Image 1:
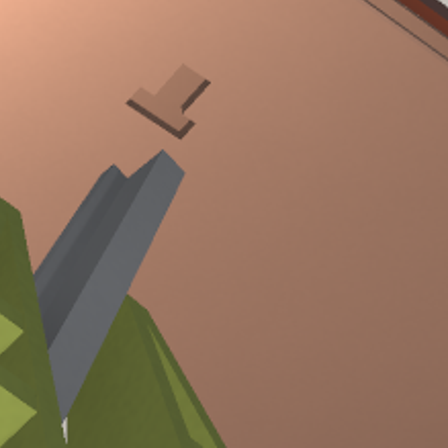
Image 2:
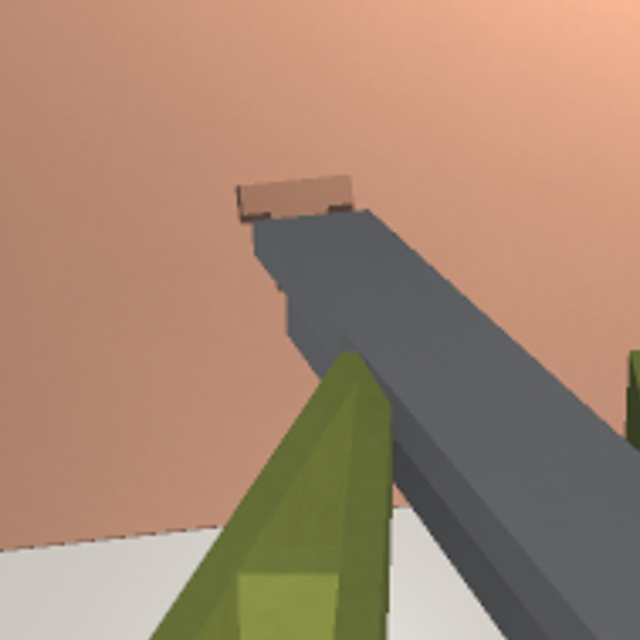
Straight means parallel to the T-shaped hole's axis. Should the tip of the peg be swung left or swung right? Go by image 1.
It should be swung left.
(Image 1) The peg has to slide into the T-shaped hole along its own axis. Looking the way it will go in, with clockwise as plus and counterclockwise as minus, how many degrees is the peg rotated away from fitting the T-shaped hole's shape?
+6.4°
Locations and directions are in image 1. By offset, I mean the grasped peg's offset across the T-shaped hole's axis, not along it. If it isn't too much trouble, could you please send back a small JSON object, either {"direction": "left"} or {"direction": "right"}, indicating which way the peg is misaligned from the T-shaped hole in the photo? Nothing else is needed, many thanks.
{"direction": "left"}
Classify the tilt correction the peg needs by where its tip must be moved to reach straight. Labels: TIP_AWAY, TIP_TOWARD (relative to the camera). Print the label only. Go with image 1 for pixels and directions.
TIP_TOWARD
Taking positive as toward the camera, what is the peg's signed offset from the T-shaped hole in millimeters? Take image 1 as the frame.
-0.7 mm
